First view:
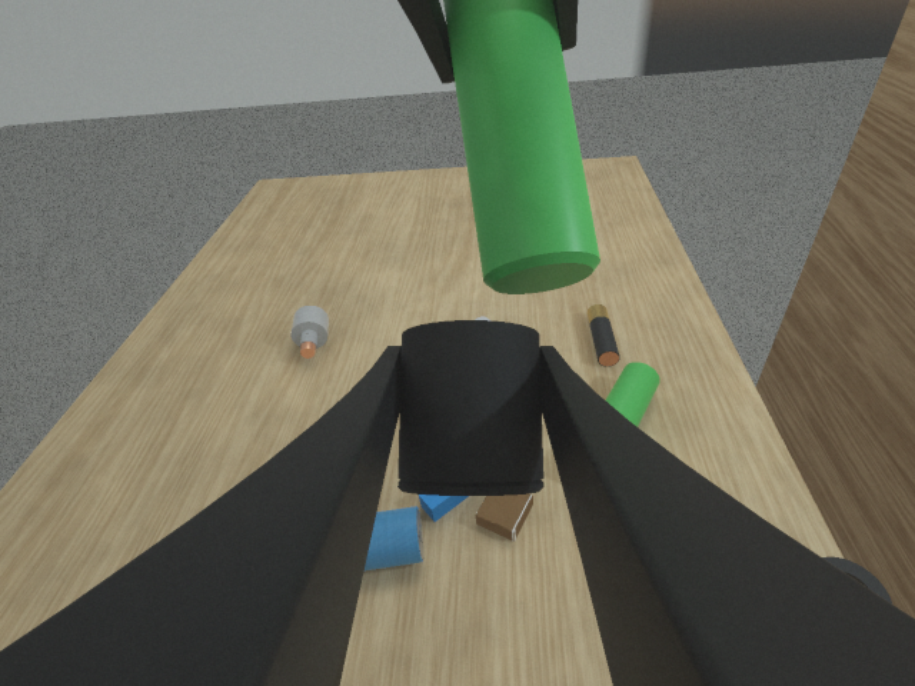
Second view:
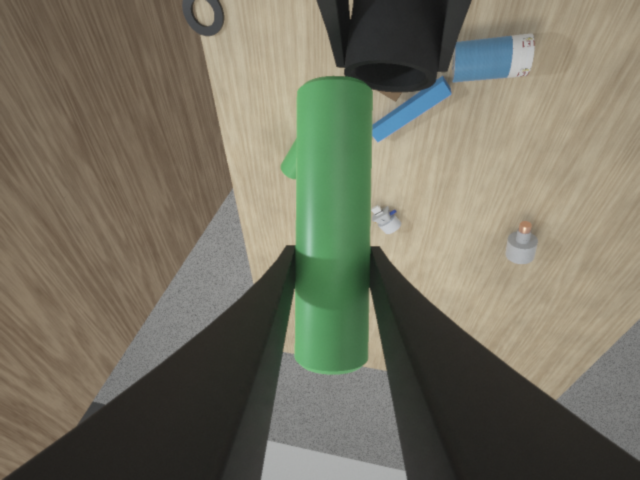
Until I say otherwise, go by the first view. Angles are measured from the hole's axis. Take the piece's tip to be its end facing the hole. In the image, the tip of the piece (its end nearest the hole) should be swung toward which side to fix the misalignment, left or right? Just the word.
left
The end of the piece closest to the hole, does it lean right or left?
It leans right.
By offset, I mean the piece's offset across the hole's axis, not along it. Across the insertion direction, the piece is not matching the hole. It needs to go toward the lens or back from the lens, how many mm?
Back from the lens, 16.0 mm.
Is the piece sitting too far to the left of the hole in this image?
No
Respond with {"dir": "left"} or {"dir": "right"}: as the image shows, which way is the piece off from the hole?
{"dir": "right"}
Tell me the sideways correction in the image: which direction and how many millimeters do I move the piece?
Left, 18.9 mm
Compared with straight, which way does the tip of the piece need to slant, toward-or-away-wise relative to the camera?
Toward the camera
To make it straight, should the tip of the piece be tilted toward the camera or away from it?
The tip should be tilted 3° toward the camera.
